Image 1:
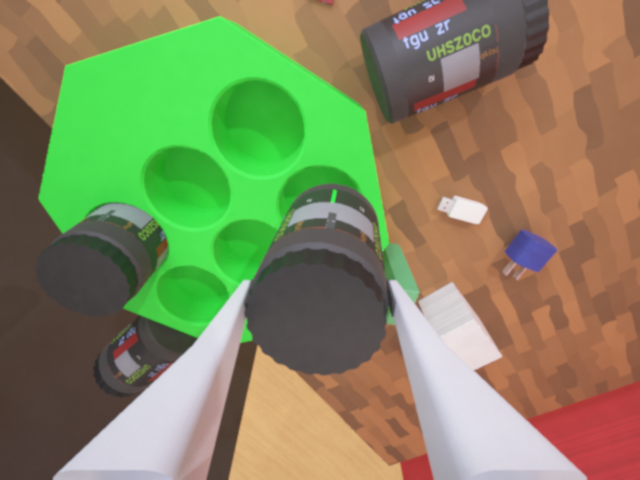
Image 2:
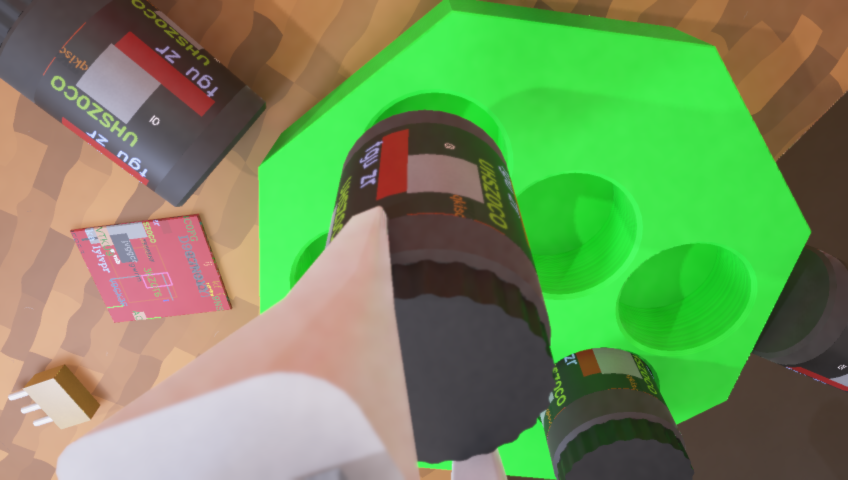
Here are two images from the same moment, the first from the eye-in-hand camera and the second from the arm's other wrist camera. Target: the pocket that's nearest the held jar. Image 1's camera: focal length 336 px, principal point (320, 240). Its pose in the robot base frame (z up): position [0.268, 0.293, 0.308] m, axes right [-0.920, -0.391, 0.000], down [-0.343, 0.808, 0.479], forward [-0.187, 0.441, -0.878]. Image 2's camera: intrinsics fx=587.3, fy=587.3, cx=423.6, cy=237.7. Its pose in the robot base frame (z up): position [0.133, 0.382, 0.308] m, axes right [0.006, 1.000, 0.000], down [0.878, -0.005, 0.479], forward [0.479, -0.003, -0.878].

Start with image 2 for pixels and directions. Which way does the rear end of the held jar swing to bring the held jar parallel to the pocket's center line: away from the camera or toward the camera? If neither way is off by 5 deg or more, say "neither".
Toward
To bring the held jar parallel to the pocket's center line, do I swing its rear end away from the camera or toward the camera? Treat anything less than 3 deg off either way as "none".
Toward
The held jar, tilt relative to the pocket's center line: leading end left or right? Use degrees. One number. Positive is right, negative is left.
-1
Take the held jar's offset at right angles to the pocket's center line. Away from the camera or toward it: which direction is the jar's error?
Toward the camera.
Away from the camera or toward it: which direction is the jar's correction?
Away from the camera.
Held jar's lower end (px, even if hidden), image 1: (331, 227)
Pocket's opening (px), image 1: (320, 208)
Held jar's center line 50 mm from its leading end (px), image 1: (324, 266)
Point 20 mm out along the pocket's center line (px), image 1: (320, 219)
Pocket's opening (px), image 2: (434, 167)
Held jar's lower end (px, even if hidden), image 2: (424, 186)
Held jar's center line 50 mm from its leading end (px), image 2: (427, 269)
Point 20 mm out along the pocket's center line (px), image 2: (435, 186)
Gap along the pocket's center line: 3.59 cm
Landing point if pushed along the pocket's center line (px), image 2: (424, 153)
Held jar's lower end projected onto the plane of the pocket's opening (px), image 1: (330, 206)
